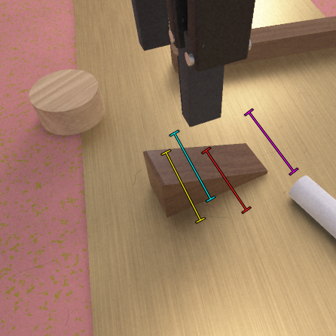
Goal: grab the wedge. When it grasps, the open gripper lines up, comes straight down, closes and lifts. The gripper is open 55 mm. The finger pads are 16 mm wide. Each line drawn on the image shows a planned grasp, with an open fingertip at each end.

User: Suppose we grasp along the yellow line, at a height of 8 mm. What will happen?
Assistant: It's held firmly, and lifts cleanly.
